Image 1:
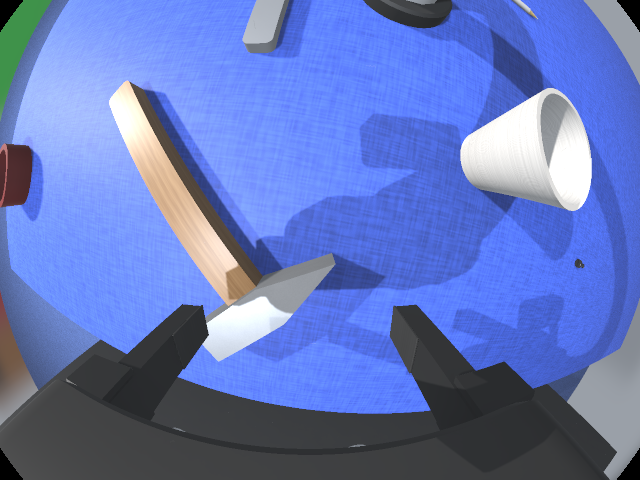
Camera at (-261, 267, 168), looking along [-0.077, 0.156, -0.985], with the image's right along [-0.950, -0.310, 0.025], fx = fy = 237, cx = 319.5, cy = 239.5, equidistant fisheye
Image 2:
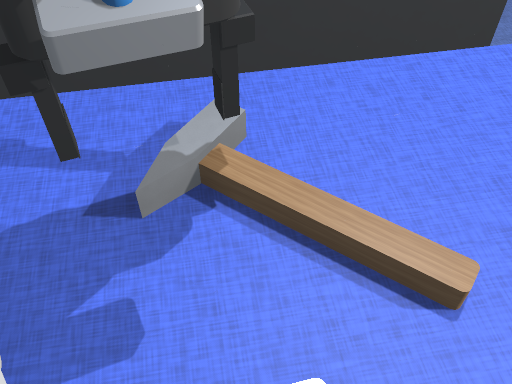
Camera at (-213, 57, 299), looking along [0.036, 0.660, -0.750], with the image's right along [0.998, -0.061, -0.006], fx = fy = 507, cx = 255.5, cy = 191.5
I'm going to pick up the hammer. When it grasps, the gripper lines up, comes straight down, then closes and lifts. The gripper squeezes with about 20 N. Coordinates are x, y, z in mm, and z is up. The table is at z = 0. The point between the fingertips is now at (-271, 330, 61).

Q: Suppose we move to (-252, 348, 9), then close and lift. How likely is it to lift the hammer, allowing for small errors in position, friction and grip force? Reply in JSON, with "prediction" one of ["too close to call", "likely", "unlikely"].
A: {"prediction": "too close to call"}

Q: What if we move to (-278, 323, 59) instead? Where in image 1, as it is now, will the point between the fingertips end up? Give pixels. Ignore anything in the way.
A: (312, 316)

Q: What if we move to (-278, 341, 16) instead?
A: (305, 309)
